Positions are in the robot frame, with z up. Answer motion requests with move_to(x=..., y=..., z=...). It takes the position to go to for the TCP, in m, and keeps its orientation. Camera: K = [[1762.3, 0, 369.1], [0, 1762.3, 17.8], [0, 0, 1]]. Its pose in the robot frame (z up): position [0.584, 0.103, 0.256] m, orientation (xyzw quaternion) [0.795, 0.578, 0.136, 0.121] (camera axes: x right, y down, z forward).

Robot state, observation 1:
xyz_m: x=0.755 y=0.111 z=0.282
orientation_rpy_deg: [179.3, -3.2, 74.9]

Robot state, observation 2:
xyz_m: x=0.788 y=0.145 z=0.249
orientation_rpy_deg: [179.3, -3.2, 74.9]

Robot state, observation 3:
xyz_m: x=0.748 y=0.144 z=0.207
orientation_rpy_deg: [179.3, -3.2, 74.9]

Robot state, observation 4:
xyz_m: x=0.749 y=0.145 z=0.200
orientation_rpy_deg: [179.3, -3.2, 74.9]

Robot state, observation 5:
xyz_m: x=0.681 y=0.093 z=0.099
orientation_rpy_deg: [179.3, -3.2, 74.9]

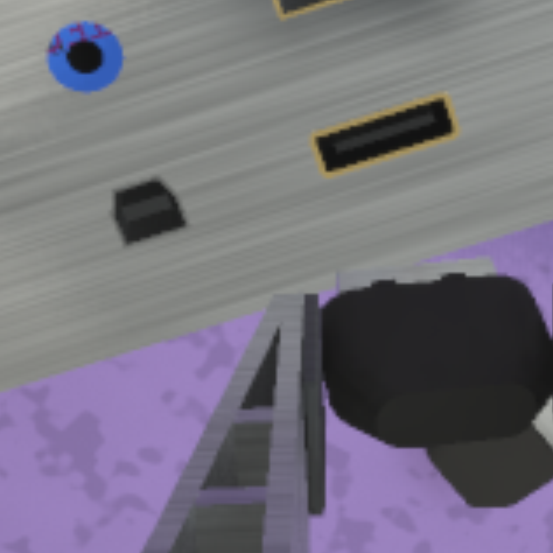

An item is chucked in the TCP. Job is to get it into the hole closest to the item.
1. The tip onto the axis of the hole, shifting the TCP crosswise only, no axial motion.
move_to(x=0.682, y=0.093, z=0.099)

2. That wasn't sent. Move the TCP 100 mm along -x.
move_to(x=0.581, y=0.093, z=0.099)

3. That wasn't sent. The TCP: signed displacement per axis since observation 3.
x=-0.067 y=-0.051 z=-0.108
